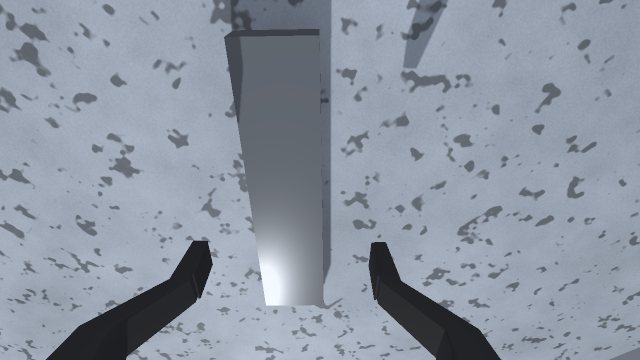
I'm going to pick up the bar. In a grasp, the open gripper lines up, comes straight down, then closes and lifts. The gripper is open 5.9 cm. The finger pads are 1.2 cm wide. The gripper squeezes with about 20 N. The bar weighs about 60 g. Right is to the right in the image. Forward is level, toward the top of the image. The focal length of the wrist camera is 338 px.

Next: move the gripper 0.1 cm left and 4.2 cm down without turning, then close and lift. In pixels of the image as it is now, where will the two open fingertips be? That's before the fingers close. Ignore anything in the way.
(232, 189) and (355, 190)

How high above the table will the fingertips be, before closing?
0.5 cm

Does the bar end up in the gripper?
Yes
